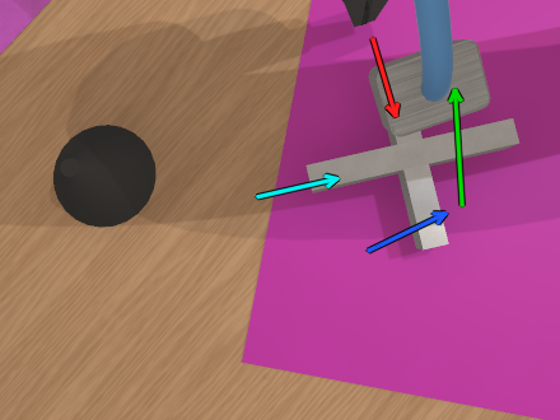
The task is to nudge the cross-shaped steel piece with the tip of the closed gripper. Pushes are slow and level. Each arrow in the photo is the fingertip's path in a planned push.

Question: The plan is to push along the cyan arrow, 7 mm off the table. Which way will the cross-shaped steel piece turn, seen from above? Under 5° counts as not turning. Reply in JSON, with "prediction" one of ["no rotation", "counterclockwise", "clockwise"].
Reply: {"prediction": "no rotation"}
